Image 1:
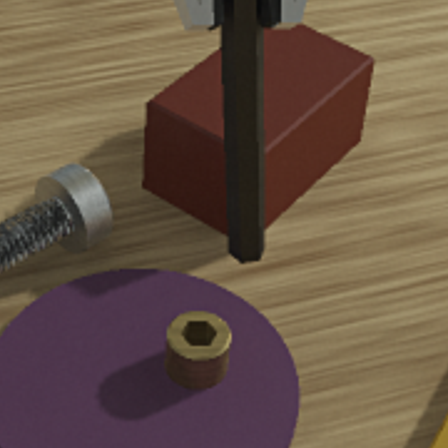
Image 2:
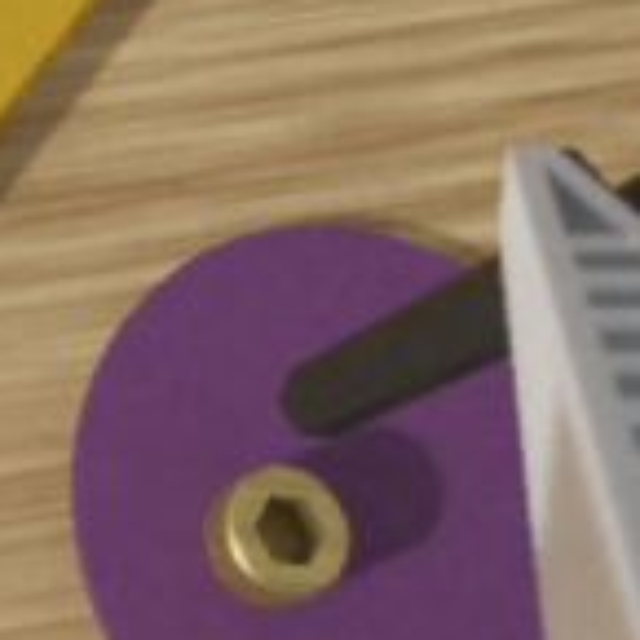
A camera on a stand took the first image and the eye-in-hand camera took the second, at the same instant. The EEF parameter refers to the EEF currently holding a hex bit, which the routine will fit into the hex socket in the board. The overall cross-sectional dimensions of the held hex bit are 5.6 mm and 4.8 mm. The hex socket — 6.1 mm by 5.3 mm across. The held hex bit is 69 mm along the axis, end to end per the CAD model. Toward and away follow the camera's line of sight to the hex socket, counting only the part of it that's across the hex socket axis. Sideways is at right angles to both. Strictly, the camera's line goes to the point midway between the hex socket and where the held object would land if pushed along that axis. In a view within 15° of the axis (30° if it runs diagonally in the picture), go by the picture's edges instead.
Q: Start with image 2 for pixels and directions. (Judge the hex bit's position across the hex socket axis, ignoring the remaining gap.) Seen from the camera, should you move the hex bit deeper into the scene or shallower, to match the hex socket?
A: Deeper
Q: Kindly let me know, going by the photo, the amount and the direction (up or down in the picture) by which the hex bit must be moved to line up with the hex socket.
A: Down, 7 mm
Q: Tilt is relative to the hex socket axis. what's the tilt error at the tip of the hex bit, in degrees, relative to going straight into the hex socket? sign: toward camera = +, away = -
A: +6°
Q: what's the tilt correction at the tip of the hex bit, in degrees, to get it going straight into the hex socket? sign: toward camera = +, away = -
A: -6°
